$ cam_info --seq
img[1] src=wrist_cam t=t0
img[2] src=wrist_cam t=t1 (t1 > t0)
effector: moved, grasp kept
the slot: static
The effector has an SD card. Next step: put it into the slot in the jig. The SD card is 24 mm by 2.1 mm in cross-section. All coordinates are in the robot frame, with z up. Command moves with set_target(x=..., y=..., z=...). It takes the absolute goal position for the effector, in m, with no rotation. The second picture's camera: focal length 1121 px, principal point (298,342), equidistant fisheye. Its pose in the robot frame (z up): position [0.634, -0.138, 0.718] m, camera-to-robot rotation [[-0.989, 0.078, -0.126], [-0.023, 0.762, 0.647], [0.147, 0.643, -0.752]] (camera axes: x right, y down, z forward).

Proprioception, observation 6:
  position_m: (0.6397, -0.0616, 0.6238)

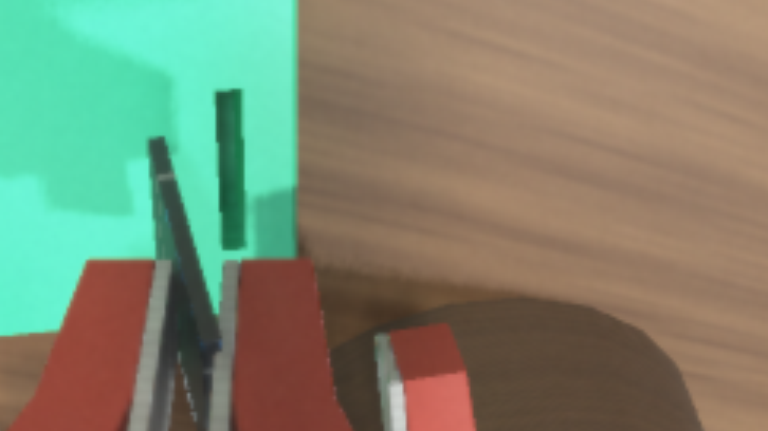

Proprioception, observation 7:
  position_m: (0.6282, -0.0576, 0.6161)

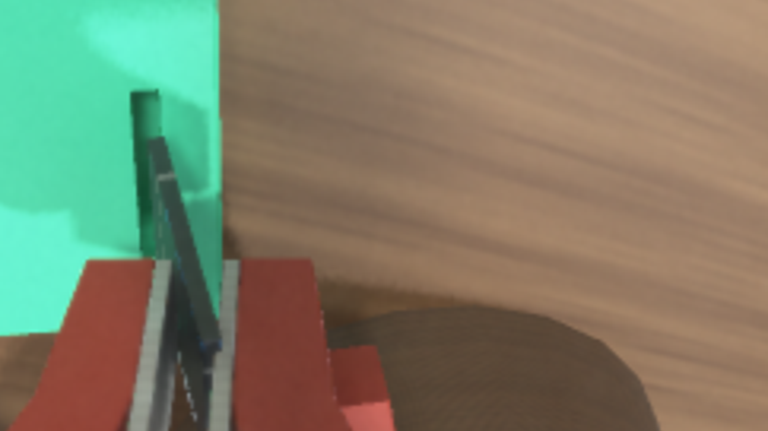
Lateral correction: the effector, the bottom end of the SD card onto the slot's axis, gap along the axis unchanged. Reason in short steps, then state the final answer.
Now at (0.6282, -0.0576, 0.6161)
Move by (0.0011, -0.0015, 0.0000)
x: 0.6282 + 0.0011 = 0.6293
y: -0.0576 - 0.0015 = -0.0591
z: 0.6161 + 0.0000 = 0.6161
Answer: set_target(x=0.6293, y=-0.0591, z=0.6161)
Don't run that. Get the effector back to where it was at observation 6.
set_target(x=0.6397, y=-0.0616, z=0.6238)
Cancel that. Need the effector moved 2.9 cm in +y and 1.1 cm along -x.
set_target(x=0.6172, y=-0.0286, z=0.6161)
